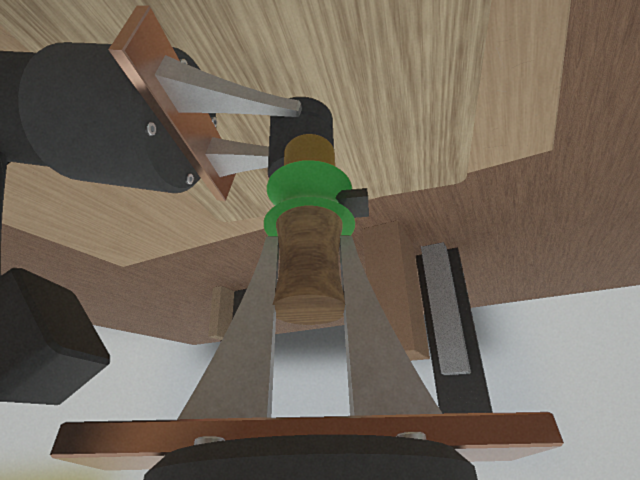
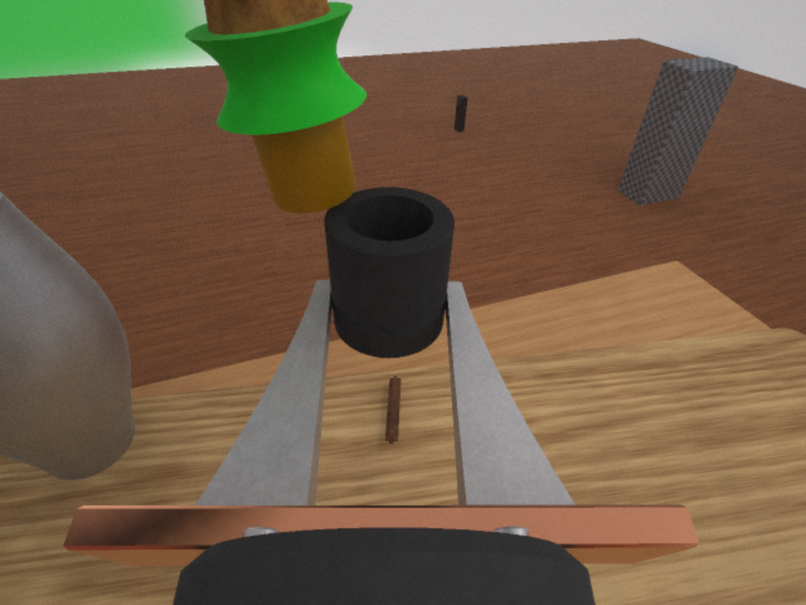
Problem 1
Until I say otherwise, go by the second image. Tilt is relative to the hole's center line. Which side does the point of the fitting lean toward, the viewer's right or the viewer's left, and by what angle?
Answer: The viewer's right, 8°
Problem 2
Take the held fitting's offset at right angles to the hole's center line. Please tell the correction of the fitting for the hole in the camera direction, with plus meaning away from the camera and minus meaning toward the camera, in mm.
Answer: -7.0 mm
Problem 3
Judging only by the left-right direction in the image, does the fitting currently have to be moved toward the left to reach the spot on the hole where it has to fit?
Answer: No
